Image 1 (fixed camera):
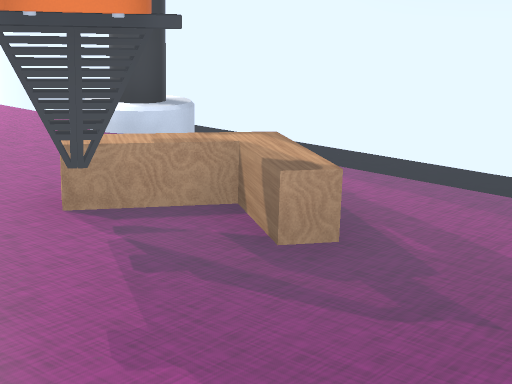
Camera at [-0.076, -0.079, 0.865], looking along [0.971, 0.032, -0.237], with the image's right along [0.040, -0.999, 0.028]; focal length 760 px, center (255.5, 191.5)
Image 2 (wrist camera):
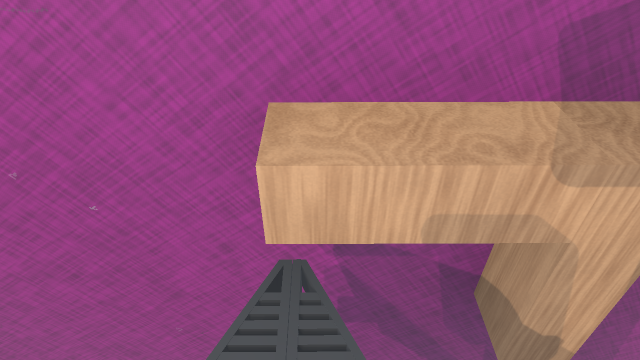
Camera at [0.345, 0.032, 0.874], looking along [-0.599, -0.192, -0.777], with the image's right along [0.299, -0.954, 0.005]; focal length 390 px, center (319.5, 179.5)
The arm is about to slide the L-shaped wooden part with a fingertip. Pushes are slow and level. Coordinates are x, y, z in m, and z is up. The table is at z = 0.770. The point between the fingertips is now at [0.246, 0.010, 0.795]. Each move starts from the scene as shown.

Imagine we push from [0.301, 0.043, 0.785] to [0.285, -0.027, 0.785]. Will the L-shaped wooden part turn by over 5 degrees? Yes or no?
Yes

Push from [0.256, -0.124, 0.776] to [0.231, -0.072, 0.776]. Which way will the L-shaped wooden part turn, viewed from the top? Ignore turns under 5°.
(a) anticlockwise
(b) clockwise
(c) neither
b

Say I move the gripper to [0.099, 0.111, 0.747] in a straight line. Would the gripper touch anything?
Yes.

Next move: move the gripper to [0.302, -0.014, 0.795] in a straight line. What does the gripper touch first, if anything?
The L-shaped wooden part

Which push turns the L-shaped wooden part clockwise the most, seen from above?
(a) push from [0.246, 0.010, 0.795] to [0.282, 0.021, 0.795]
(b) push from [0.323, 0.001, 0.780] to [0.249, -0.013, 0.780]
(a)

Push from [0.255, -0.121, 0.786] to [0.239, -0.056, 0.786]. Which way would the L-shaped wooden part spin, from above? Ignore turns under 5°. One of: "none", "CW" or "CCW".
CW
